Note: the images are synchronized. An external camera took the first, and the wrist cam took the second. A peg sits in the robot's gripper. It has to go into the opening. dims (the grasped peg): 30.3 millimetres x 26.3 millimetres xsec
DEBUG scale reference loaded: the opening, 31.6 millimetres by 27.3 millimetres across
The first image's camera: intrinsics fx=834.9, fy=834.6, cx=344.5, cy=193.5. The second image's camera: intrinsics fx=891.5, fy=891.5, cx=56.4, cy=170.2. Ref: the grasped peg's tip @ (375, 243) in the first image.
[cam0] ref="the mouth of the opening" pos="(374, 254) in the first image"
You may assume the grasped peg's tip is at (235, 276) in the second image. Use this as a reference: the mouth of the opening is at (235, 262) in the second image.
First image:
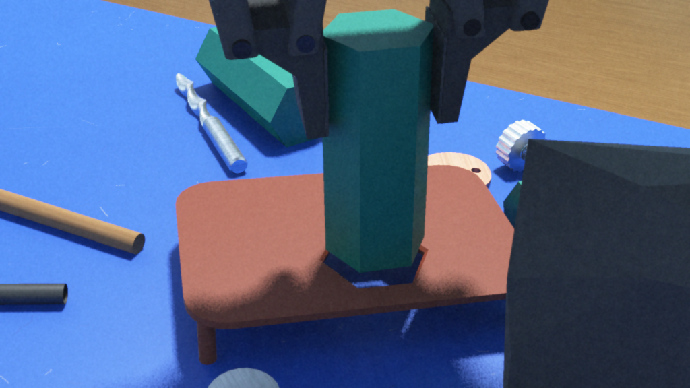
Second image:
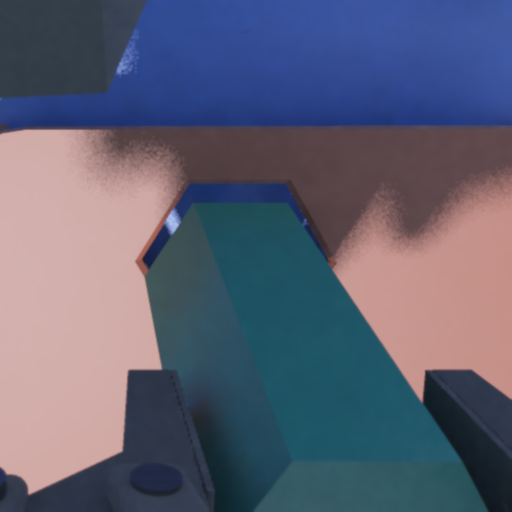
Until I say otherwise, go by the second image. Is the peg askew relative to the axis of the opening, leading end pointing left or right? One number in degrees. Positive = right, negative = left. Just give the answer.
-3
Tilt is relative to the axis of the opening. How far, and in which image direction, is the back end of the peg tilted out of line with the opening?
3° to the right
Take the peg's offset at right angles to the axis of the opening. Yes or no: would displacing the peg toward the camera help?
Yes
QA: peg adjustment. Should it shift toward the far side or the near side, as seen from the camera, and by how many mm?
Near side, 1.1 mm
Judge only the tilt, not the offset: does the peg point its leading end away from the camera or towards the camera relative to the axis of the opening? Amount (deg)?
towards, 2 deg
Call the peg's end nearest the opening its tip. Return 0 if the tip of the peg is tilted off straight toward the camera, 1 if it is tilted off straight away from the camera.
0
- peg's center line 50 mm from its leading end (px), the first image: (377, 91)
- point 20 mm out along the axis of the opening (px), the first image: (379, 199)
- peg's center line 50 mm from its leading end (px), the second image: (314, 464)
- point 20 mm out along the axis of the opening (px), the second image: (251, 314)
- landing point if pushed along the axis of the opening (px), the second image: (233, 268)
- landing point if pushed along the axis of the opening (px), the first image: (374, 252)
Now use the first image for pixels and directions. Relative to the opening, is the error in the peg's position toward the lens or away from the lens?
Away from the lens
